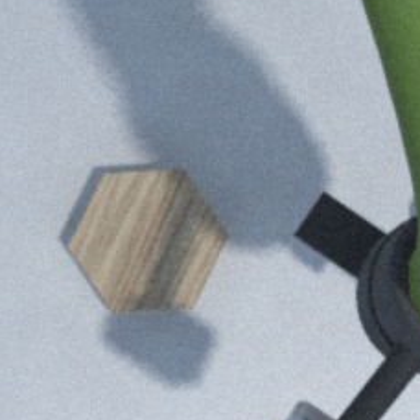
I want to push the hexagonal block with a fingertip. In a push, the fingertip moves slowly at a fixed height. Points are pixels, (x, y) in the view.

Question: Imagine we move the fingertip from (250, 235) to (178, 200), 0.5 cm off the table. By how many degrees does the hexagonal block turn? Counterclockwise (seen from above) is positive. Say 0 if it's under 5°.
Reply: 19
